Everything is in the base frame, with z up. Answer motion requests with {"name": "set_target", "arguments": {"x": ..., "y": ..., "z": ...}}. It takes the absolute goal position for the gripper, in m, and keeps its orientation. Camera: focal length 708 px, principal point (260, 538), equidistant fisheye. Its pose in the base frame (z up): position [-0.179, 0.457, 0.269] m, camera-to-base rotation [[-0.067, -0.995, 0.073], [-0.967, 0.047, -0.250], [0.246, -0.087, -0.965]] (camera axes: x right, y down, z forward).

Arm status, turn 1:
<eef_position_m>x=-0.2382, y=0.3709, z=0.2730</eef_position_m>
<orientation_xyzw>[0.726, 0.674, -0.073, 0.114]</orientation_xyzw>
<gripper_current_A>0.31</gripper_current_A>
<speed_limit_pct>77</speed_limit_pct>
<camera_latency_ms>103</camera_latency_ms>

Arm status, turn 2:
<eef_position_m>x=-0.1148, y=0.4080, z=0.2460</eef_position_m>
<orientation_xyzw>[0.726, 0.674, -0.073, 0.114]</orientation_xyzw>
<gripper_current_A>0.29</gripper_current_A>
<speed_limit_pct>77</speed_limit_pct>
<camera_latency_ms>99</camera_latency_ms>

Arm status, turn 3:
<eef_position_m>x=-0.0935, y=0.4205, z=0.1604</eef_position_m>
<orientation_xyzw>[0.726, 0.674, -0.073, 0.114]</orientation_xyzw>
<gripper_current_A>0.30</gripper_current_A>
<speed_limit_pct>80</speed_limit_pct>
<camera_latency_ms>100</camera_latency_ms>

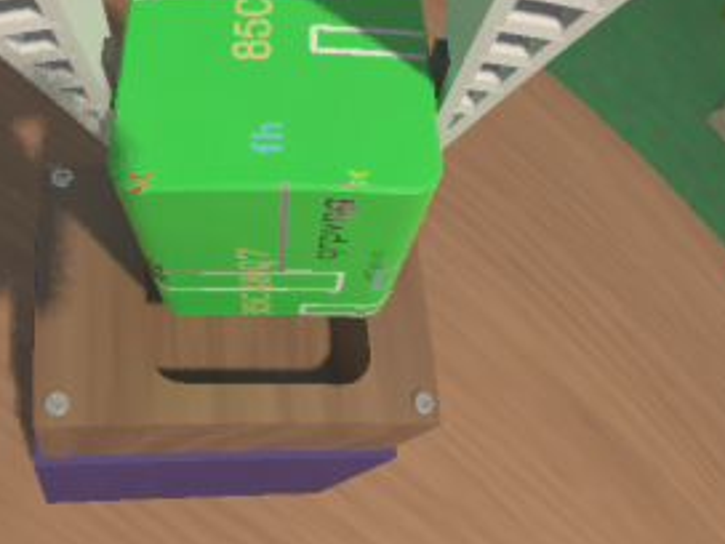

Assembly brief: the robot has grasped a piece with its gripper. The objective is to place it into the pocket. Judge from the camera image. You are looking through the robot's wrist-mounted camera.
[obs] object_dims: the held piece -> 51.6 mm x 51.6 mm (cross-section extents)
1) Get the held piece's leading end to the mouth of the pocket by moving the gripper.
{"name": "set_target", "arguments": {"x": -0.1020, "y": 0.4209, "z": 0.1433}}
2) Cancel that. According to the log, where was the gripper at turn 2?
x=-0.1148, y=0.4080, z=0.2460
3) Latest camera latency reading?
100 ms
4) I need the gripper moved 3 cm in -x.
{"name": "set_target", "arguments": {"x": -0.1235, "y": 0.4205, "z": 0.1604}}
